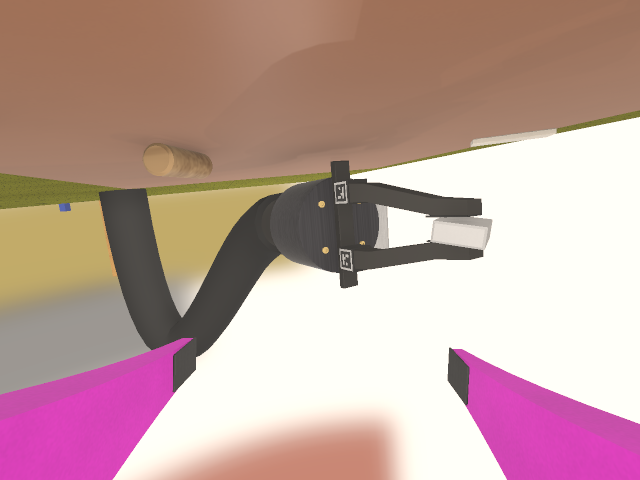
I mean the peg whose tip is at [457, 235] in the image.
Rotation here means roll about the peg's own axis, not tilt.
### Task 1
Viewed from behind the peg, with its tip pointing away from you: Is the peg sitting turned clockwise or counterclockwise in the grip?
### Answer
counterclockwise

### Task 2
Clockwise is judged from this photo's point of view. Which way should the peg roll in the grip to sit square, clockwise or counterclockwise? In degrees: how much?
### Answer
10 degrees counterclockwise
